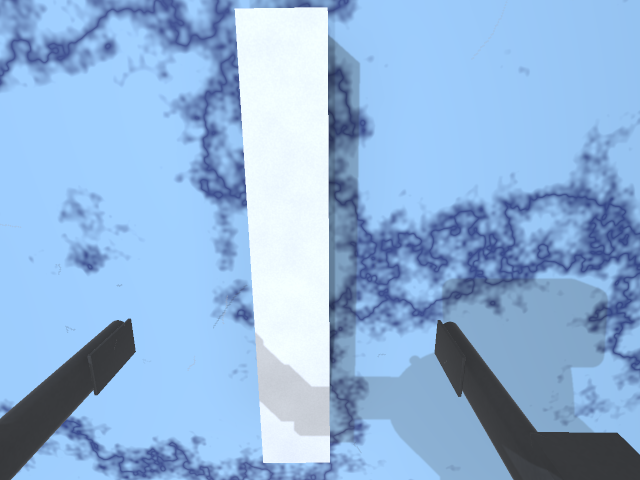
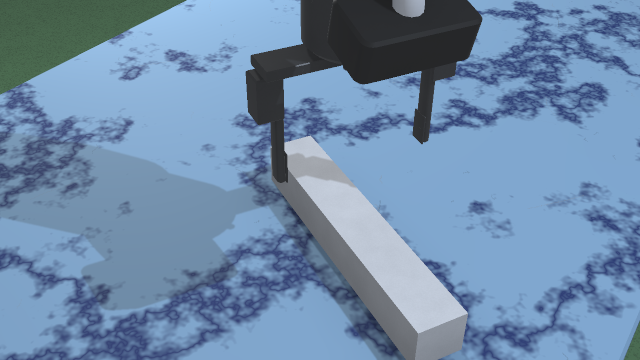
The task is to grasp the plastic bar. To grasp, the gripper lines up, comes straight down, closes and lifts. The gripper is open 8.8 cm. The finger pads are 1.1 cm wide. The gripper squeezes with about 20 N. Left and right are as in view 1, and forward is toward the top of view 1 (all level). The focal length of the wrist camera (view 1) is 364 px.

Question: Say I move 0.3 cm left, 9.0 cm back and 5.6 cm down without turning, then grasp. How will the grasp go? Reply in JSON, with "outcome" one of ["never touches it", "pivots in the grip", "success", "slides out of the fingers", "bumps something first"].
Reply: {"outcome": "success"}

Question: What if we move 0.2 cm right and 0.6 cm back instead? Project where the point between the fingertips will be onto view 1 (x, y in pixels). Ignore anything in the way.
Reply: (292, 354)

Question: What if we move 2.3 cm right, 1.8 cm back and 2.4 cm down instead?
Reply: (353, 345)

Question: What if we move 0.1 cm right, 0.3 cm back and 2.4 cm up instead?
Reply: (280, 401)

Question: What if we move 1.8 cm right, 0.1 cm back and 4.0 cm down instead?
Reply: (339, 287)

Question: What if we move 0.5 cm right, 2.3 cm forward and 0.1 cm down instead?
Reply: (302, 259)

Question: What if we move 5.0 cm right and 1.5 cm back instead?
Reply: (451, 379)

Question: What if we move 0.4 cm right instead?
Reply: (298, 335)
